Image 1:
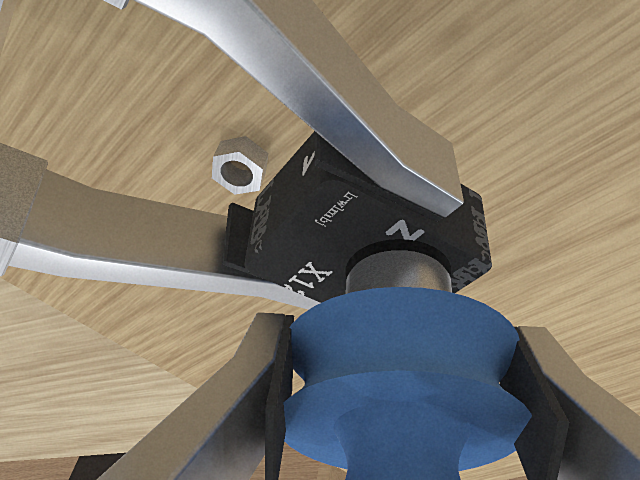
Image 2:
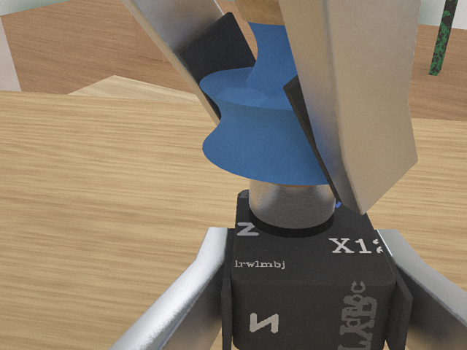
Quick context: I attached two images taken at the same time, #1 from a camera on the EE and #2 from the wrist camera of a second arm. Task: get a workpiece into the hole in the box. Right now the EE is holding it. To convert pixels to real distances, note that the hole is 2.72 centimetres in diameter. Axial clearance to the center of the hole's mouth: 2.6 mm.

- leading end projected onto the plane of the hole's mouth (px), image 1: (397, 273)
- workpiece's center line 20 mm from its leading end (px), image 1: (399, 350)
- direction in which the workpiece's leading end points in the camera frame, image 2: [0.00, 0.91, 0.42]
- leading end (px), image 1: (398, 281)
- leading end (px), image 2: (291, 207)
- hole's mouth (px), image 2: (290, 214)
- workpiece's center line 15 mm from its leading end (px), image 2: (293, 163)
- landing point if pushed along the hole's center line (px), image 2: (291, 214)
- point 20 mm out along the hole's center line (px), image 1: (399, 340)
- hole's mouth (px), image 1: (397, 273)

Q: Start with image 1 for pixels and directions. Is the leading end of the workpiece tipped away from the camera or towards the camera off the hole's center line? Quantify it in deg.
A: 0°
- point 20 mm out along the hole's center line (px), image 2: (293, 156)
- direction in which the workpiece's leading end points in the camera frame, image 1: [0.05, -0.77, 0.64]
